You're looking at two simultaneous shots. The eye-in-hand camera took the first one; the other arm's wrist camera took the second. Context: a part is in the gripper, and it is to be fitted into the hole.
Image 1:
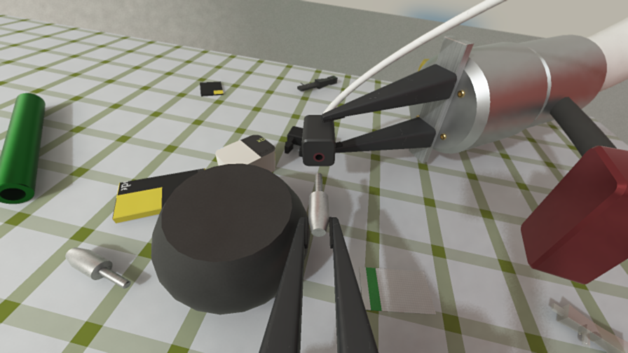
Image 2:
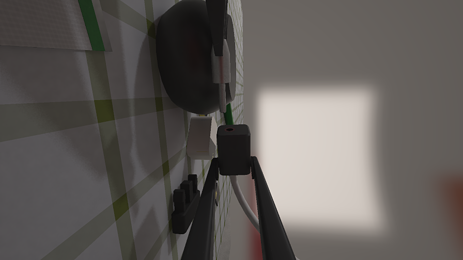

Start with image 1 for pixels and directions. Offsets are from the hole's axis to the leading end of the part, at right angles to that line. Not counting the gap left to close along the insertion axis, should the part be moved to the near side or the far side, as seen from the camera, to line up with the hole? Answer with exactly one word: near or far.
near
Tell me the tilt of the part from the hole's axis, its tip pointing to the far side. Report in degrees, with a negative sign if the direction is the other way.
1
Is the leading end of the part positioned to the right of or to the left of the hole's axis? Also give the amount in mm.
0.1 mm left
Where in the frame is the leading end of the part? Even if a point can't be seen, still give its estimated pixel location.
(318, 174)
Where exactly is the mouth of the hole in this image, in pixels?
(318, 157)
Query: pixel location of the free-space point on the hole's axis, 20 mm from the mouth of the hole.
(318, 180)
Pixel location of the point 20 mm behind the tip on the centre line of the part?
(318, 200)
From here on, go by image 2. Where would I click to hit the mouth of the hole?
(229, 129)
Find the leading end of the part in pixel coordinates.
(222, 112)
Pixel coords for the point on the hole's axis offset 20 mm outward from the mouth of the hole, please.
(228, 98)
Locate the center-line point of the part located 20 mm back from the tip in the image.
(221, 78)
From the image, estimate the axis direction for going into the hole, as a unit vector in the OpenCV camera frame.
[0.04, 0.92, 0.38]
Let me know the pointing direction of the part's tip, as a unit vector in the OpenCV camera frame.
[0.02, 0.92, 0.39]
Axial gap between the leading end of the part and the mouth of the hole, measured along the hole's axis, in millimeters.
11.5 mm
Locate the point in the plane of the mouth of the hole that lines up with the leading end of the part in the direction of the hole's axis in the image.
(224, 129)
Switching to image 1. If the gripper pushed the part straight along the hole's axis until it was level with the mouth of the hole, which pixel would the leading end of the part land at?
(318, 161)
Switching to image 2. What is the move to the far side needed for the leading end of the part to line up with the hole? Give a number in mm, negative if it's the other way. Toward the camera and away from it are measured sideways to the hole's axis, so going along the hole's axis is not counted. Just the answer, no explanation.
-0.3
